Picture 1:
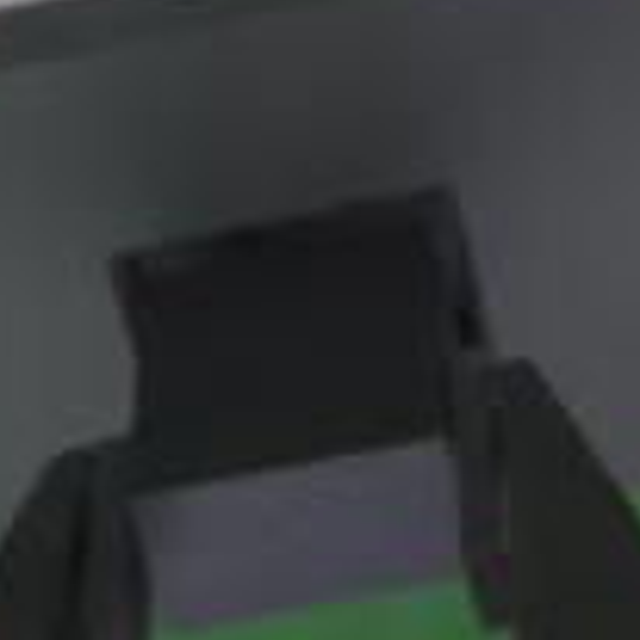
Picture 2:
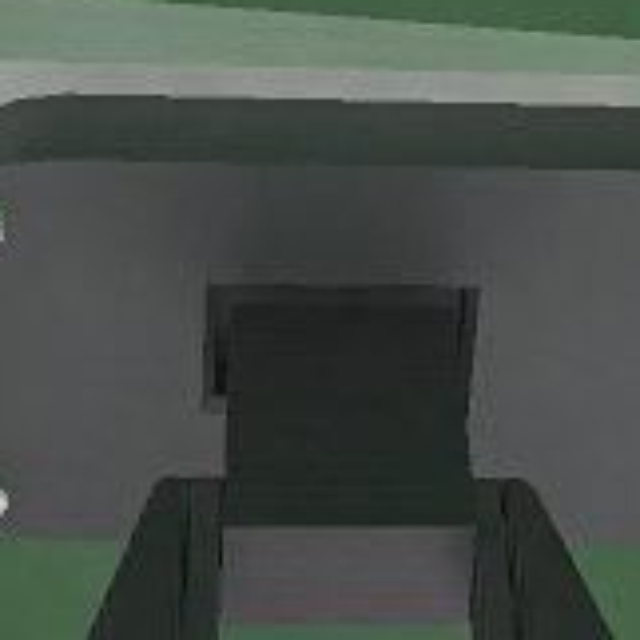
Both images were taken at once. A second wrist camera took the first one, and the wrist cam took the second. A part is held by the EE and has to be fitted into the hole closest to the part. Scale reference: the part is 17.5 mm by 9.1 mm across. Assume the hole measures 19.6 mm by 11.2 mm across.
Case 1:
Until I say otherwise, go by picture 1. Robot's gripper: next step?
It's lined up and straight, so guide it straight in.
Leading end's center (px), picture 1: [302, 311]
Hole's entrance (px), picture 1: [302, 309]
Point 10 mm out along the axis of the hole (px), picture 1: [303, 400]
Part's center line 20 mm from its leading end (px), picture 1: [304, 502]
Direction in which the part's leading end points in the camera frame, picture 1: [-0.01, -0.44, 0.90]
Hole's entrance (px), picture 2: [339, 350]
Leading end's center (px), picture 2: [339, 351]
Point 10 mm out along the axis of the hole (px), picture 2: [342, 440]
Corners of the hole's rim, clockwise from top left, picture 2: [217, 291], [468, 295], [457, 407], [212, 404]
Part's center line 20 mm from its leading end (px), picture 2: [346, 542]
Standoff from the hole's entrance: 0.1 mm
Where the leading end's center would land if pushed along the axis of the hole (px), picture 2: [339, 350]
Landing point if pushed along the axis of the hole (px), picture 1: [302, 310]
